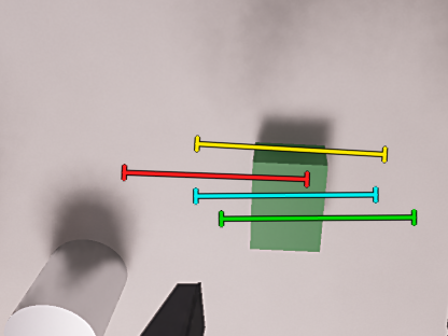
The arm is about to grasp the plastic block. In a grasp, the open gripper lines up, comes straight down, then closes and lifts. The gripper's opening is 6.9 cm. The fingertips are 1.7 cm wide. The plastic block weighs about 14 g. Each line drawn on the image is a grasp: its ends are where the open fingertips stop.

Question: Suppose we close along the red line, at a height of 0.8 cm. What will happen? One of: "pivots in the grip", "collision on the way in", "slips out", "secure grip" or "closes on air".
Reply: collision on the way in
